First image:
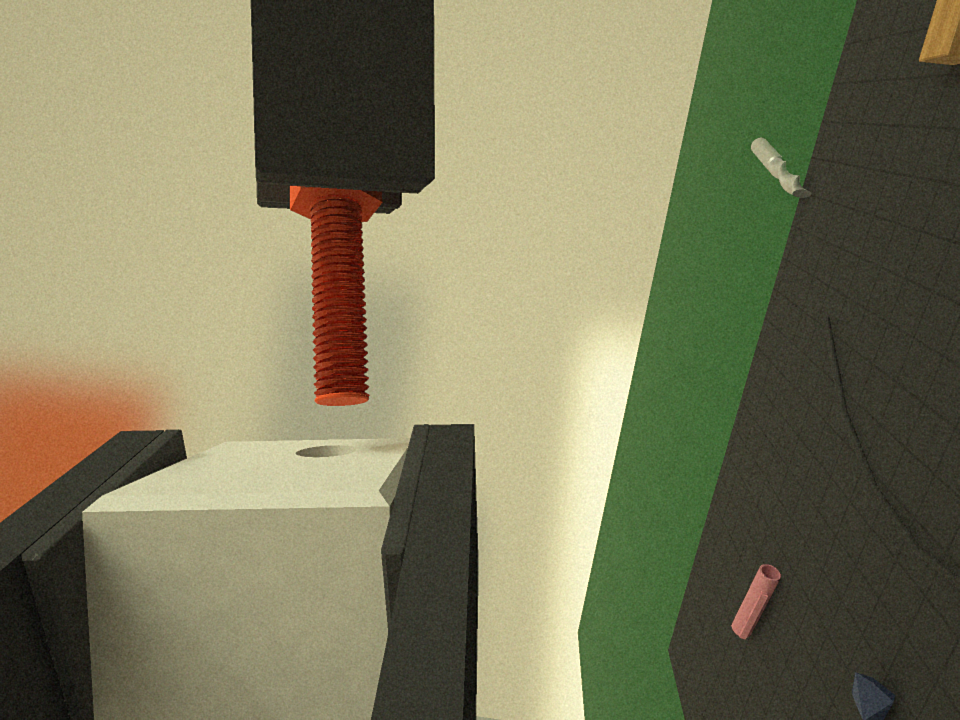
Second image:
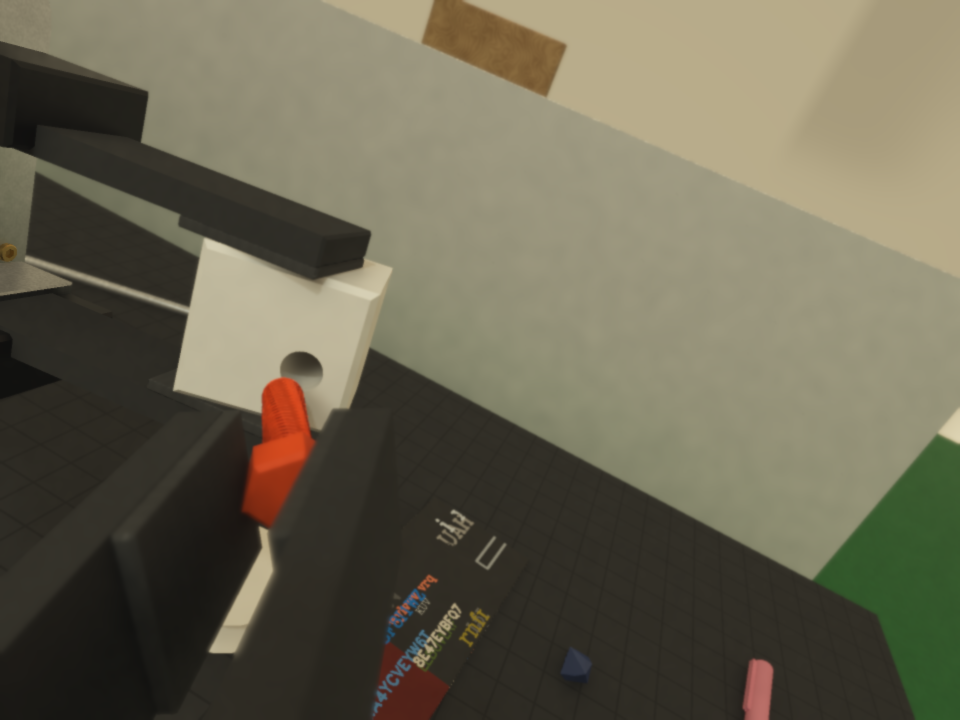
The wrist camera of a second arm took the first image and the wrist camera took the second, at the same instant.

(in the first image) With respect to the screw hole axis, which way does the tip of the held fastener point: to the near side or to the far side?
near side

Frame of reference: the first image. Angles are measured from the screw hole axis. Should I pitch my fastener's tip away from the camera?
Yes.

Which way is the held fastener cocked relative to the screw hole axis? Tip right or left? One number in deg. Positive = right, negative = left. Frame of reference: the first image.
0

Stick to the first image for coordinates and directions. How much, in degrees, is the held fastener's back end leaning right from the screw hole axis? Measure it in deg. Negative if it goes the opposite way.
0
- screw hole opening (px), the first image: [326, 450]
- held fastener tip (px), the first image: [342, 401]
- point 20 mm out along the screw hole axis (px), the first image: [322, 314]
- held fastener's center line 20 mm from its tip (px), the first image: [338, 271]
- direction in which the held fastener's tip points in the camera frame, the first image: [0.08, 0.97, -0.23]
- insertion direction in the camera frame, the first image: [0.02, 1.00, 0.05]
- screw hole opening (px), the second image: [301, 371]
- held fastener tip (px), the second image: [282, 395]
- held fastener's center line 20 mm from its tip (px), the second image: [287, 441]
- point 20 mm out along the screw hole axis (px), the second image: [275, 410]
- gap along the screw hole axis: 0.7 cm
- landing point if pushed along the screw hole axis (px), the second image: [291, 381]
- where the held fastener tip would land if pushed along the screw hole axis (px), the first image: [344, 452]

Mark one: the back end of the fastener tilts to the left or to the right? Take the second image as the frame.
right

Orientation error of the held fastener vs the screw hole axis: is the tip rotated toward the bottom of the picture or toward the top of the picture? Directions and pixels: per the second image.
up

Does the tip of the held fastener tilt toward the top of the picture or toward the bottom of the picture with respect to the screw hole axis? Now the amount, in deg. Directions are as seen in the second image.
up, 2°

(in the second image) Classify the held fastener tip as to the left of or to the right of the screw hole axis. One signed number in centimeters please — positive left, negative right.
0.2

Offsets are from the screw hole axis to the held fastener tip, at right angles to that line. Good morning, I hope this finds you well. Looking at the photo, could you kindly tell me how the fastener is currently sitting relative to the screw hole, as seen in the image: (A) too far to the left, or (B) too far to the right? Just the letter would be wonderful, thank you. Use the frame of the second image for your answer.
A
